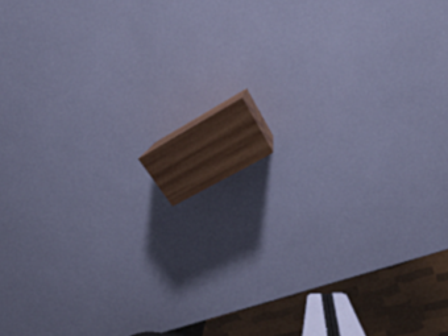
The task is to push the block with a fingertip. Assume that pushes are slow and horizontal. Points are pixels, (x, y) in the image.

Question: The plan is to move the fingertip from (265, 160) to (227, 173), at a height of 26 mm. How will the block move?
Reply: It slides along with almost no turn.
